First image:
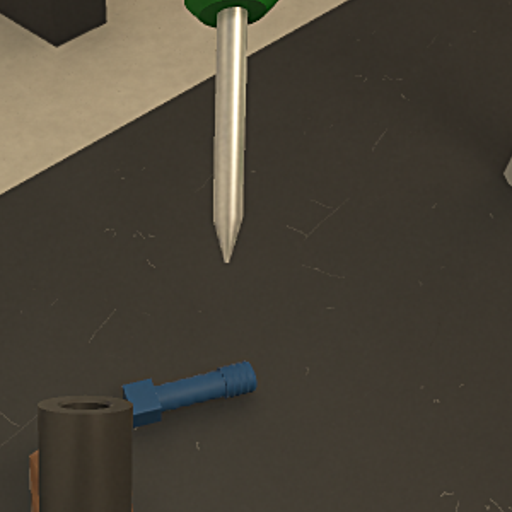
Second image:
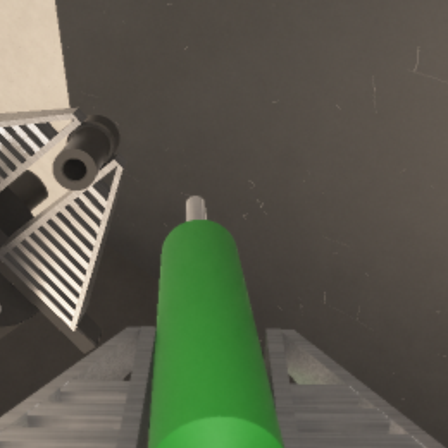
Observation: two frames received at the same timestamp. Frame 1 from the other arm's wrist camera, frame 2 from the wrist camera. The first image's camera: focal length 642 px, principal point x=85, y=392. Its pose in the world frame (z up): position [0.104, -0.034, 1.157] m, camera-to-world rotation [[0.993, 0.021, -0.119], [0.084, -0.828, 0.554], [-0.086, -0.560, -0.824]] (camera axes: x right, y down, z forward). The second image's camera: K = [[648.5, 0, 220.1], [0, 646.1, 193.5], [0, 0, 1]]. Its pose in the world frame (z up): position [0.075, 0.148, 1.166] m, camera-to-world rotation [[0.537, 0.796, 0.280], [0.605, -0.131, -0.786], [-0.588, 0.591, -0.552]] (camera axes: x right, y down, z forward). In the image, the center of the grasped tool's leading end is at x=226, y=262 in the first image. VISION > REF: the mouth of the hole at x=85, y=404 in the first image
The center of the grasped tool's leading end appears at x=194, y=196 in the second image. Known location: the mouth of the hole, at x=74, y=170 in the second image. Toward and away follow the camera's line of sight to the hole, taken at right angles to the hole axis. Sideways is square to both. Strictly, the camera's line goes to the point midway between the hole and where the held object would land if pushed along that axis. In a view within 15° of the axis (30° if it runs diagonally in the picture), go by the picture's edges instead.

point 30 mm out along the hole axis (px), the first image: x=85, y=119
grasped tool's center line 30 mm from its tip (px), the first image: x=231, y=36
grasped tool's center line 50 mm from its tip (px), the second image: x=202, y=293
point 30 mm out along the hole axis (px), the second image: x=45, y=212
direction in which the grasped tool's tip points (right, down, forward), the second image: [-0.06, -0.28, 0.96]
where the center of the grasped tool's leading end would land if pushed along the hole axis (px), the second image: x=195, y=175
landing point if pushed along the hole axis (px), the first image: x=222, y=375
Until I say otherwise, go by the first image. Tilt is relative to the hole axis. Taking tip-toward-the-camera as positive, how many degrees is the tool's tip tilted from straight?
3 degrees
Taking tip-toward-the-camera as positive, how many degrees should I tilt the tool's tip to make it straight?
-3 degrees
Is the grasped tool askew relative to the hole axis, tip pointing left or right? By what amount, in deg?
right, 1 deg
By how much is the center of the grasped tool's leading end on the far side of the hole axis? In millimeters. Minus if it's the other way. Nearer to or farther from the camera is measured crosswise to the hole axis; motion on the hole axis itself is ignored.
23.8
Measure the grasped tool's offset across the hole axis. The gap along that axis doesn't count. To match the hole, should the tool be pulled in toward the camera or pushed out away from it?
Pulled in
